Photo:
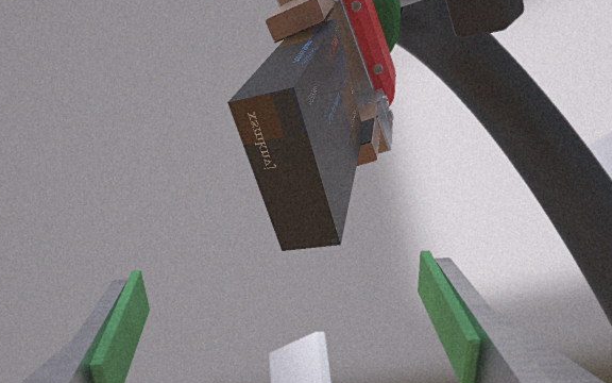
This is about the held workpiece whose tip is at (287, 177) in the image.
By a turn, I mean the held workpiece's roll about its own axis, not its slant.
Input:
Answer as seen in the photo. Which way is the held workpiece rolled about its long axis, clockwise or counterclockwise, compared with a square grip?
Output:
Clockwise

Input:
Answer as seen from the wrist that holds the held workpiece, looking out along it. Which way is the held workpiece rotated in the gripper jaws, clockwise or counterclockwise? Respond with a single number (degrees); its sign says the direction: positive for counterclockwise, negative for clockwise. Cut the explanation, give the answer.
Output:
7

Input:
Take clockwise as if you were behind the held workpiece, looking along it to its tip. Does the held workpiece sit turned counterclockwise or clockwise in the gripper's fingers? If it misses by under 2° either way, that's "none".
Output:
Counterclockwise
